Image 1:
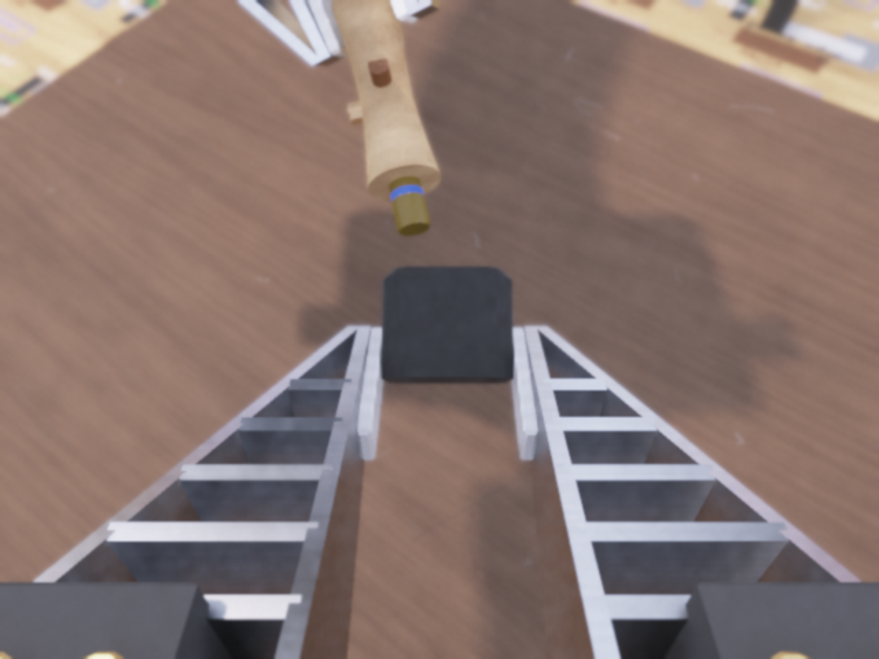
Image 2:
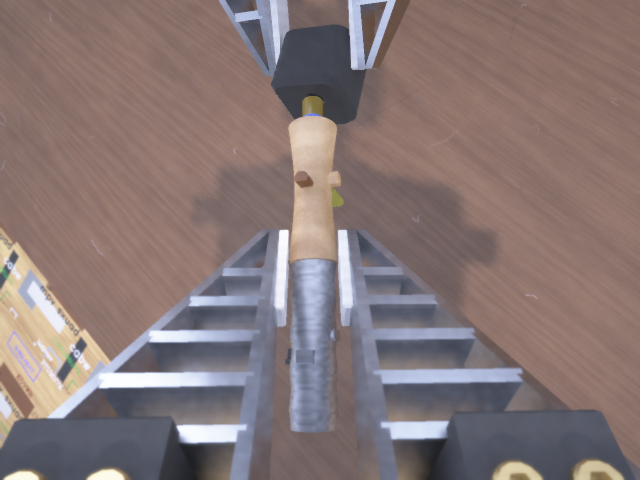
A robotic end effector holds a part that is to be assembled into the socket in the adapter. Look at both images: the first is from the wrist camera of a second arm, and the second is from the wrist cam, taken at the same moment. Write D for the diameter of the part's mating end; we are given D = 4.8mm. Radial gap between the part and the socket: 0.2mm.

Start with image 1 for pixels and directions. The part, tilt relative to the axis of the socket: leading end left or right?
right
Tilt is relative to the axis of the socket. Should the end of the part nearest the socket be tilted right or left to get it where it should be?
left
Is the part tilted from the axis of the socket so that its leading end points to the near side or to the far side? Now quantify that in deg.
near side, 5°
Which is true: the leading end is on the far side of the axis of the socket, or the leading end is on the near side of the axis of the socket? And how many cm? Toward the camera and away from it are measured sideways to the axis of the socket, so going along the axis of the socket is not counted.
near side, 0.63 cm
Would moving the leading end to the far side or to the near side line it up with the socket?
far side
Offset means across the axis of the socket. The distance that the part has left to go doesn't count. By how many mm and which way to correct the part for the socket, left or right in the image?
3.8 mm right
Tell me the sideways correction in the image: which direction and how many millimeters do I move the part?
Right, 3.8 mm
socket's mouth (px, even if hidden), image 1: [440, 275]
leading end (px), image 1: [414, 229]
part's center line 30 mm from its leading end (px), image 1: [376, 51]
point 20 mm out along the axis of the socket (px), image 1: [440, 152]
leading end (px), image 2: [312, 101]
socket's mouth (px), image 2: [314, 100]
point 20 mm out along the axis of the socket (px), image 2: [295, 171]
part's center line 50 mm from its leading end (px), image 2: [313, 320]
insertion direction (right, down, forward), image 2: [0.21, -0.94, 0.27]
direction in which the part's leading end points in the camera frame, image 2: [-0.01, -0.96, 0.28]
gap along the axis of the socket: 0.53 cm
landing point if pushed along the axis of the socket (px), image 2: [317, 82]
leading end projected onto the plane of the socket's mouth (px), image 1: [414, 265]
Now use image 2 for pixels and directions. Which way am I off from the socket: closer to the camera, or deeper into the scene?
Closer to the camera.
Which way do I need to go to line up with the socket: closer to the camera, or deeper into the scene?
Deeper into the scene.
